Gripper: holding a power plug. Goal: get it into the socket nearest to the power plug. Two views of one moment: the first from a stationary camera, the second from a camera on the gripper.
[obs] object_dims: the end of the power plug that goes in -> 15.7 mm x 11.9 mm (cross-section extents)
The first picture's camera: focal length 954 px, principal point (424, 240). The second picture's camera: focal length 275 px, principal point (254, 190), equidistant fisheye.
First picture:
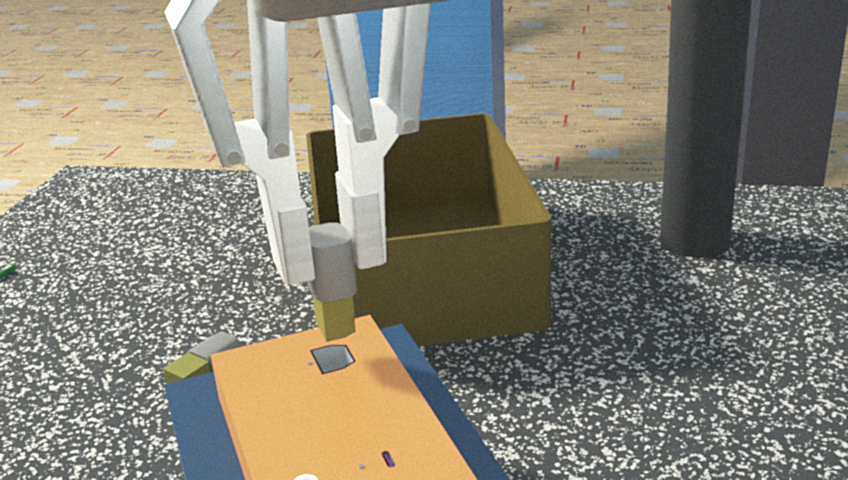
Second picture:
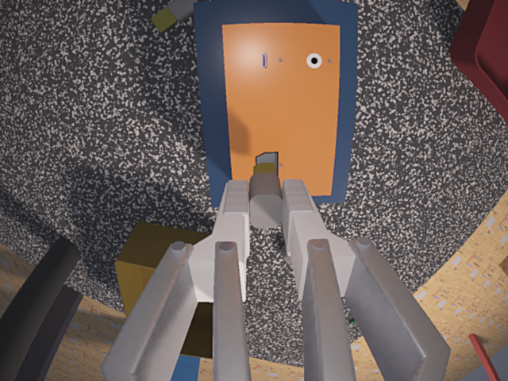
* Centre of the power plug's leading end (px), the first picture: (336, 328)
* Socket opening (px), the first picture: (333, 357)
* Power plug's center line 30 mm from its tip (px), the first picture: (328, 256)
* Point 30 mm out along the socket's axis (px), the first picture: (325, 288)
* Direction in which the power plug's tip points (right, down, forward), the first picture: [0.05, 0.89, 0.45]
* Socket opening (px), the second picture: (267, 165)
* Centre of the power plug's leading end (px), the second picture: (263, 174)
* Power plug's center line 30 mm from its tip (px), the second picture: (265, 202)
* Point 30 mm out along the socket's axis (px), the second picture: (270, 188)
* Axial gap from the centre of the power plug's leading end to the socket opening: 12 mm
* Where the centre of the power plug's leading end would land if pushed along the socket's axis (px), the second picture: (262, 166)
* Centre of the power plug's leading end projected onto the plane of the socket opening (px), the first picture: (339, 355)
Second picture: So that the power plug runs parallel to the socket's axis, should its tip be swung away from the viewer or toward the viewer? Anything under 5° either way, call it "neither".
neither
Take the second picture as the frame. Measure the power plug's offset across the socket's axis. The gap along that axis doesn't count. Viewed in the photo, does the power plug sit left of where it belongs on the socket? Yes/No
Yes
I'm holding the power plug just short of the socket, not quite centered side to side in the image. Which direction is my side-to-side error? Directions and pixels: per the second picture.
Leftward.
